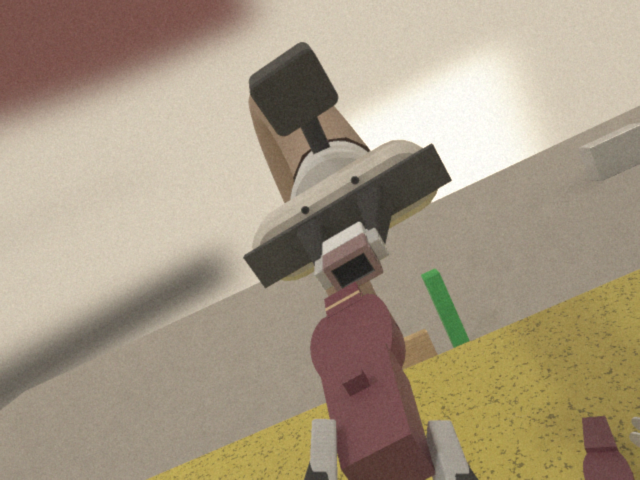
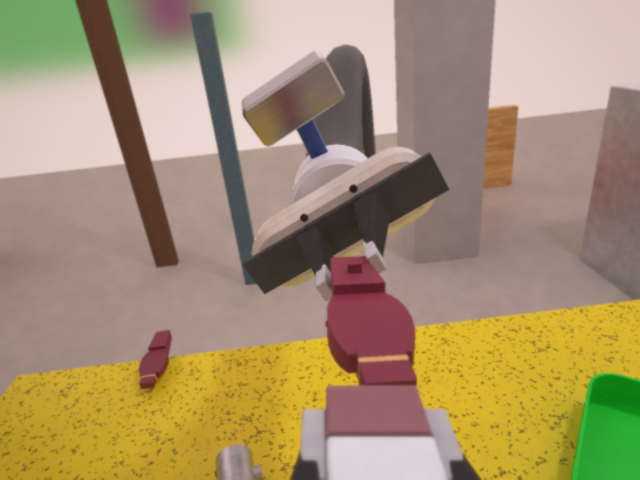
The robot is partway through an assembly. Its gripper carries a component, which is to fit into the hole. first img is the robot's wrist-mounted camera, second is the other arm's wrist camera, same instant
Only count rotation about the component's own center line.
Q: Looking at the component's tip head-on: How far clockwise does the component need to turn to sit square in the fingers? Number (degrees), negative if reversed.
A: -30

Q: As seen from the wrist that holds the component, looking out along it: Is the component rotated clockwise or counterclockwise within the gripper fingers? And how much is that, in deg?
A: counterclockwise, 30 deg

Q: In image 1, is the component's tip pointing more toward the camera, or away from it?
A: away

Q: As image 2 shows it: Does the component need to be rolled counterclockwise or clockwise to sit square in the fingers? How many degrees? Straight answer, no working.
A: counterclockwise, 30 deg
